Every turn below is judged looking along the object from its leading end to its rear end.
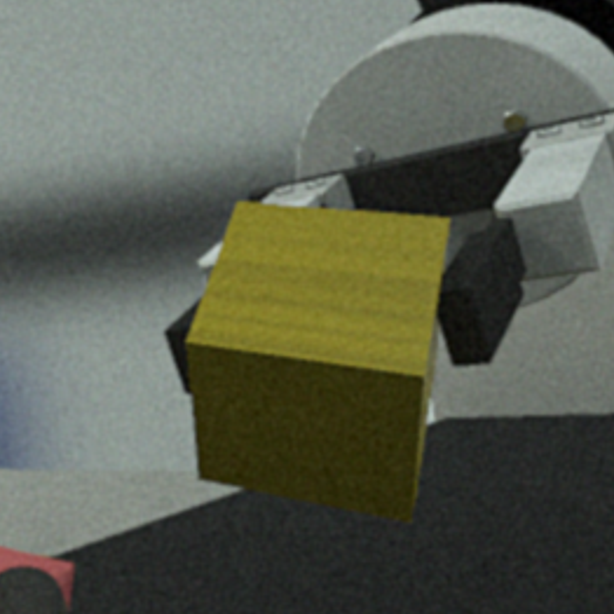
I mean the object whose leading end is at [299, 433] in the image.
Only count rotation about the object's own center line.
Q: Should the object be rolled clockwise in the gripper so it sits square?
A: no
